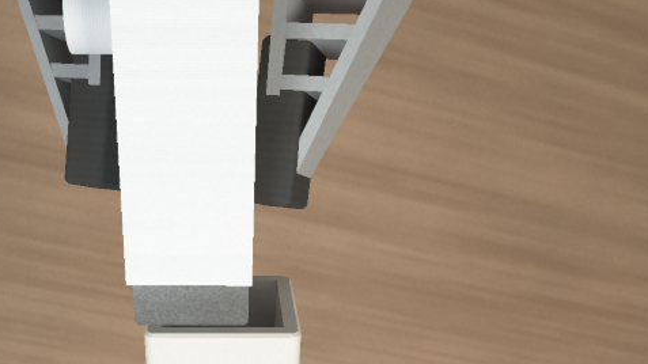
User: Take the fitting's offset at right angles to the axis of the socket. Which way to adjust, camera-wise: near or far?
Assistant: Far.

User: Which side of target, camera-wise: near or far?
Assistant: Near.

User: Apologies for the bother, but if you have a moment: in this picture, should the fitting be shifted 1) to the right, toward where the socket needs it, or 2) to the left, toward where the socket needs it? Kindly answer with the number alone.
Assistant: 1

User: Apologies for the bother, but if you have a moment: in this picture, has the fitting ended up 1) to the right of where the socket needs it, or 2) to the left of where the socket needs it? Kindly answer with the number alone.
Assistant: 2

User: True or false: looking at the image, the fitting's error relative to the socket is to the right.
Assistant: False

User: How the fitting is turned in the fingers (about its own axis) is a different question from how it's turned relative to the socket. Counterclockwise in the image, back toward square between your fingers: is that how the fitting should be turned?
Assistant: No

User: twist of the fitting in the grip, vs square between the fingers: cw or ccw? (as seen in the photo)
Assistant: ccw

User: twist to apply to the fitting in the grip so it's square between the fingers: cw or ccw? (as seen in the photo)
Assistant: cw
